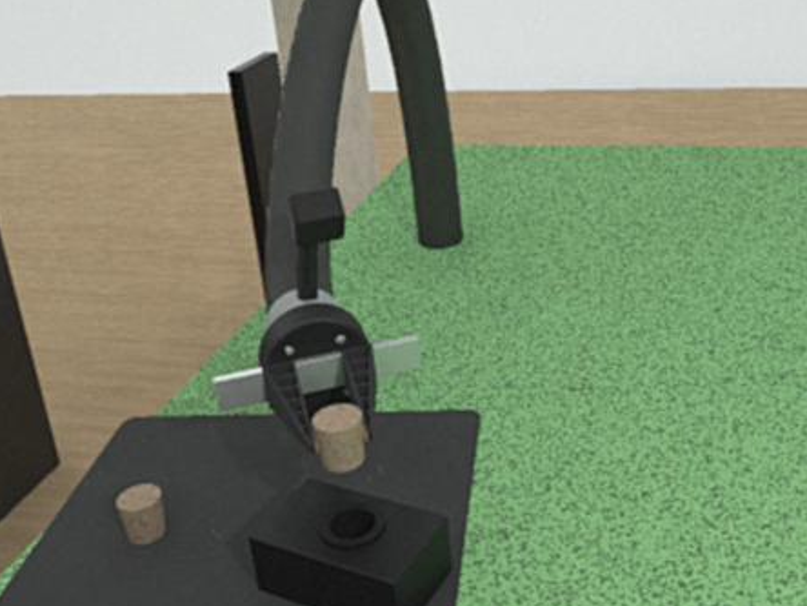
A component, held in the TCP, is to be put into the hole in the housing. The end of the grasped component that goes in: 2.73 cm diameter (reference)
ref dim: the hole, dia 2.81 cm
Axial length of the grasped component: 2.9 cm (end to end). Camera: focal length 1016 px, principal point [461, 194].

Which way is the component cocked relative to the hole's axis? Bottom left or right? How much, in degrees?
0°

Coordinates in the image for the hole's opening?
[352, 523]

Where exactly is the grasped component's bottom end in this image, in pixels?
[343, 459]

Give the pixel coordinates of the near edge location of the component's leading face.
[345, 471]

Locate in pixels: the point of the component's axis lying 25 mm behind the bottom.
[338, 423]

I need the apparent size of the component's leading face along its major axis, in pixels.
42 px

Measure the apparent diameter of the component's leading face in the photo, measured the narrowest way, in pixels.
24 px

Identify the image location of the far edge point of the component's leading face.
[341, 447]

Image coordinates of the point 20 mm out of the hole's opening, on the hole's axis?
[348, 496]

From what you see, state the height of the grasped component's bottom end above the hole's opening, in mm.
46.0 mm

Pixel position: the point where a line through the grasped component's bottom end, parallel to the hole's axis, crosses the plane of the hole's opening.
[352, 523]
